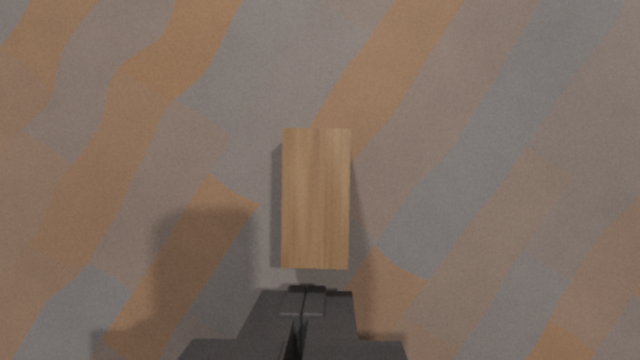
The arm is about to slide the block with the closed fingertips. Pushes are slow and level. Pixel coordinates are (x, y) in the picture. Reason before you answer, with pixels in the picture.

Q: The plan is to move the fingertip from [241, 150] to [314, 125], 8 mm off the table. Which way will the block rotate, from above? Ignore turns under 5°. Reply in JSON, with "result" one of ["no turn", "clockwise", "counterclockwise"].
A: Center of mass: [317, 194]
Looking along the push, its line passes 25 mm left of the center of mass.
Pushing on the left turns it clockwise.
Answer: {"result": "clockwise"}
